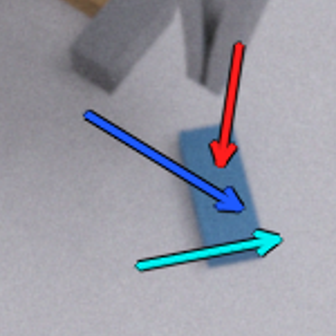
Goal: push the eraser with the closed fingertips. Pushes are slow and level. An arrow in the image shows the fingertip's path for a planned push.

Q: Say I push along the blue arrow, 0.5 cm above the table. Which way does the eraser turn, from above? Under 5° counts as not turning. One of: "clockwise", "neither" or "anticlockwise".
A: clockwise
